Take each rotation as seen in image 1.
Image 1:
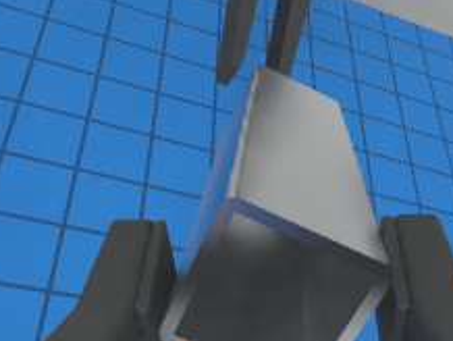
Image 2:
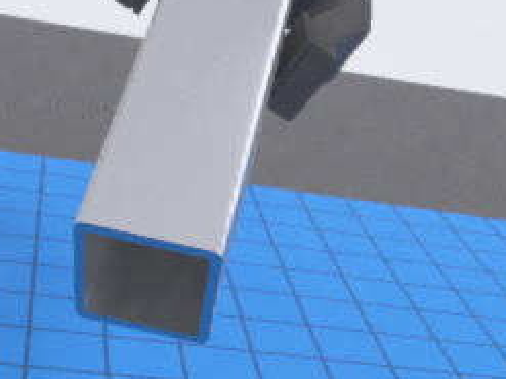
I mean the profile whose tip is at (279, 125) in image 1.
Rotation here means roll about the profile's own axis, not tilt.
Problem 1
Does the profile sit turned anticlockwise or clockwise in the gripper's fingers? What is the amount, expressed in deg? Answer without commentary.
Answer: 28° clockwise

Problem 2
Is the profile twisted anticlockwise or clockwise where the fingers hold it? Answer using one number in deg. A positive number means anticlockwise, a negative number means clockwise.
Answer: -28
